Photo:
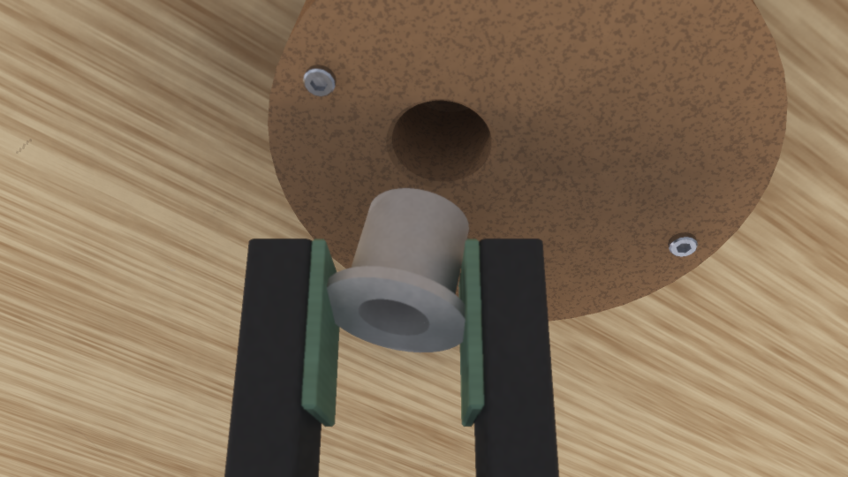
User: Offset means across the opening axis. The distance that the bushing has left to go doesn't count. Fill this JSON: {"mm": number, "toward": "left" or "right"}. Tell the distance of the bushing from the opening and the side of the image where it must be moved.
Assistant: {"mm": 2.5, "toward": "right"}

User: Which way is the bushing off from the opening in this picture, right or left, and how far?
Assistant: Left, 2.5 mm

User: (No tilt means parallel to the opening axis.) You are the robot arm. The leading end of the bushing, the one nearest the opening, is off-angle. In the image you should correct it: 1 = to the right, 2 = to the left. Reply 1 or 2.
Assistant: 2

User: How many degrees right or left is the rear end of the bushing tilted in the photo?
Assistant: 6.1° left.

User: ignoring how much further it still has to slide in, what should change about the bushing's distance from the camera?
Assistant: make it closer

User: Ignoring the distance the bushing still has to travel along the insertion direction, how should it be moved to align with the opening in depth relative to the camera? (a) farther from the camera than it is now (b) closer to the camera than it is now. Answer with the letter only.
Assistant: b

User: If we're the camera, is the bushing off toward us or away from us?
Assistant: away from us

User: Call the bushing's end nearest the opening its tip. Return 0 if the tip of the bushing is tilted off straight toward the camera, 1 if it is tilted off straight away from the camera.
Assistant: 0

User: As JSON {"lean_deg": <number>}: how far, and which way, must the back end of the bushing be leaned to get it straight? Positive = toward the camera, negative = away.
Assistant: {"lean_deg": 11.5}

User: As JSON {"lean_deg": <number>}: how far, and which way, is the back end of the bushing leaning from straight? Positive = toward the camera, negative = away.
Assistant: {"lean_deg": -11.5}
